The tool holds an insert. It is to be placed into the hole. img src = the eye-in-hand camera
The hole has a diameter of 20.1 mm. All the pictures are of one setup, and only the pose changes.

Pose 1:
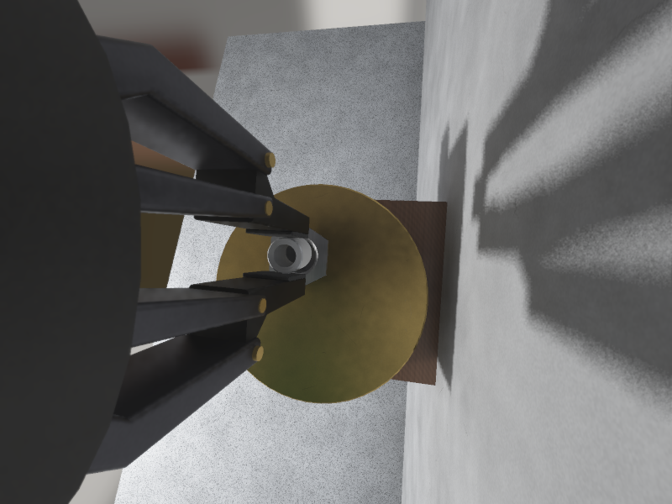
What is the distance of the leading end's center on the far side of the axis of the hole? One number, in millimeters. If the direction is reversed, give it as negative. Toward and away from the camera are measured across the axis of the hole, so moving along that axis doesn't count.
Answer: -4.9
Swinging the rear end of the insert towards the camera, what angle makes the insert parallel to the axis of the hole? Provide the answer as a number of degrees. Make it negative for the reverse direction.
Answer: -3
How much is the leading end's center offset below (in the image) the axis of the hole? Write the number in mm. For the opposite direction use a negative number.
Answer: -1.7
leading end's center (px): x=295, y=252
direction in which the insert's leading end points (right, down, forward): [0.14, -0.07, 0.99]

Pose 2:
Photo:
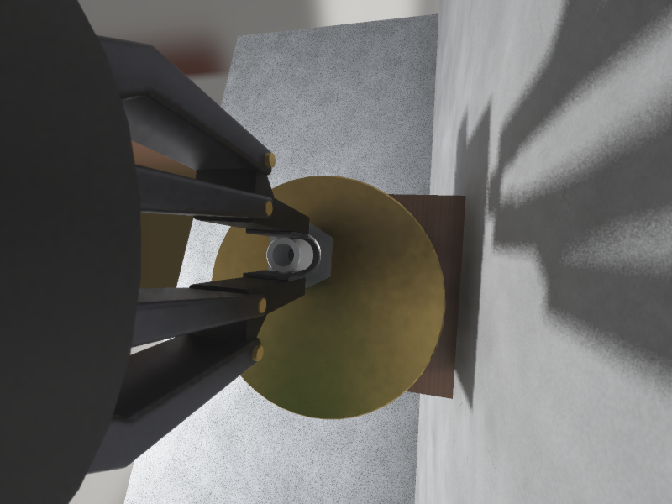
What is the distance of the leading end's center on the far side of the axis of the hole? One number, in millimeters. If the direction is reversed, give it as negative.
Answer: 0.0
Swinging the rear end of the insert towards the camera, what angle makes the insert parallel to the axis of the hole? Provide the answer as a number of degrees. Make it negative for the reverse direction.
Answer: 0
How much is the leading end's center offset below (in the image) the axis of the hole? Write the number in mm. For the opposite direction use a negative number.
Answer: 0.0
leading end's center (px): x=297, y=255
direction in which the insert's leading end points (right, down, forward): [0.23, 0.01, 0.97]
